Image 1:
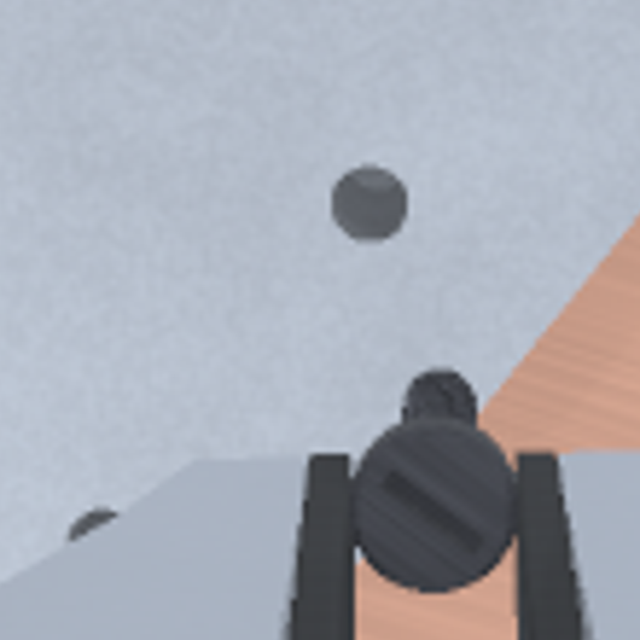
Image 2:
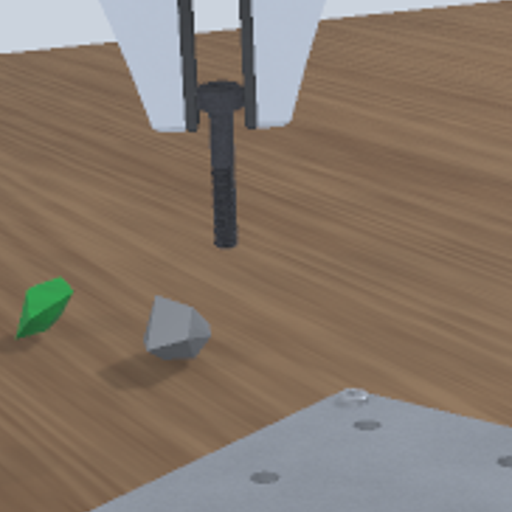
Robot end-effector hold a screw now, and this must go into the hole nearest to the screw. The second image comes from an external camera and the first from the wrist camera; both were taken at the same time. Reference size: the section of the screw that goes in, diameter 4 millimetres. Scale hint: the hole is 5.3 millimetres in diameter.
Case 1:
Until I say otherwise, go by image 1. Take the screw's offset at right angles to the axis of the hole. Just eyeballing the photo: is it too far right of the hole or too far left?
It's too far right.
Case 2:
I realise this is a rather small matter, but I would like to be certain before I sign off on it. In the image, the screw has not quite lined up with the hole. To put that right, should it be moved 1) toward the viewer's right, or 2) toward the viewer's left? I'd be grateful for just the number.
2
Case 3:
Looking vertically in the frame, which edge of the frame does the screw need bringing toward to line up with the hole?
The top edge
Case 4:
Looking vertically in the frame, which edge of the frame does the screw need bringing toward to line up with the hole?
The top edge
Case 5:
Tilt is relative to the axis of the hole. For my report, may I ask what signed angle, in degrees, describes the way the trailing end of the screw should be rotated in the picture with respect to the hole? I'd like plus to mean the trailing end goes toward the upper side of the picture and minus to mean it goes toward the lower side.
-6°
